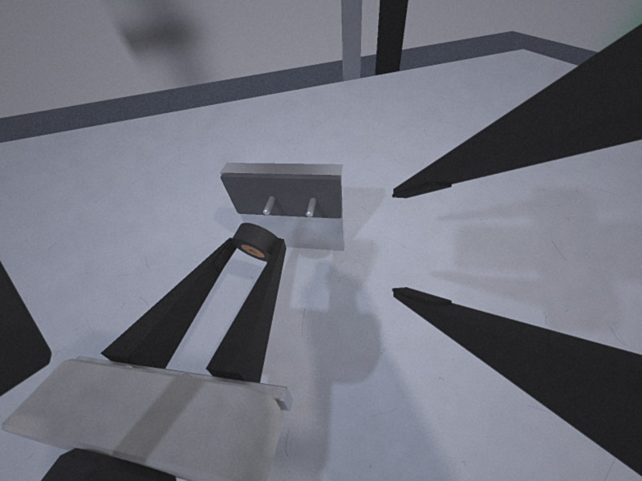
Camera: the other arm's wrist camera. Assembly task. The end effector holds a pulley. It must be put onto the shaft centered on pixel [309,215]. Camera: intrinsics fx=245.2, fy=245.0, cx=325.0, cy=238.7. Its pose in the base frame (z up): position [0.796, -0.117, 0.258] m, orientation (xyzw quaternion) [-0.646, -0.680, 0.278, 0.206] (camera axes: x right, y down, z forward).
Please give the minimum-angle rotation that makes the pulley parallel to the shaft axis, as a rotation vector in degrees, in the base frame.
[-1, -12, 14]
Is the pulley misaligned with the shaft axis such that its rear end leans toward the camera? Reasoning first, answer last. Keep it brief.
Leading end at (261, 235)
10 mm back along its center line: (256, 244)
If it were straight, that would be at (258, 243)
The difference has a component of 1.8 px away from the camera
At about 0.63 px/mm, that's 1.8 / 0.63 = 2.9 mm
Its rear end leans asin(2.9 / 10) = 17° that way, so its leading end points toward the camera
Final answer: No
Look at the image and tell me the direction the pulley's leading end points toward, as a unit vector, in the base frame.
[-0.93, 0.29, 0.21]
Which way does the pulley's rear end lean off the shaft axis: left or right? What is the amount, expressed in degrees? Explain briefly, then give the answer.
Leading end at (261, 235)
10 mm back along its center line: (256, 244)
If it were straight, that would be at (258, 243)
The difference has a component of 1.5 px left
At about 1.15 px/mm, that's 1.5 / 1.15 = 1.3 mm
Its rear end leans asin(1.3 / 10) = 7° that way, so its leading end points right
Final answer: Left, 7°
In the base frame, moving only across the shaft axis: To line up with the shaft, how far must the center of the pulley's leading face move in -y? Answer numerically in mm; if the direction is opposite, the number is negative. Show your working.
Move right ≈ 36.1 mm, along [0.06, 0.91, -0.41]
Move away from the camera ≈ -13.3 mm, along [-0.03, -0.41, -0.91]
y: 36.1 × 0.91 + -13.3 × -0.41 = 38.3 mm
Final answer: -38.3
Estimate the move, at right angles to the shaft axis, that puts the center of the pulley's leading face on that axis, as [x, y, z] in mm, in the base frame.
[2.5, 38.3, -2.6]
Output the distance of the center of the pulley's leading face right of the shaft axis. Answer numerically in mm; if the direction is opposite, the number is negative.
-36.1
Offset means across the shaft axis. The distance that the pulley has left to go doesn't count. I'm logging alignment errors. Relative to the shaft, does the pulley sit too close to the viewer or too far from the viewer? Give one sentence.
It sits too far from the viewer.
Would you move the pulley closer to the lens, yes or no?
Yes
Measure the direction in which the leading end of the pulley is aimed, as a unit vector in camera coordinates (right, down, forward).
[0.35, -0.84, 0.41]
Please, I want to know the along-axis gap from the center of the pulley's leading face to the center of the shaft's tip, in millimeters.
31.3 mm
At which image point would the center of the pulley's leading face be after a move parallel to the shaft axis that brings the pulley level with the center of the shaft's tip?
(271, 211)
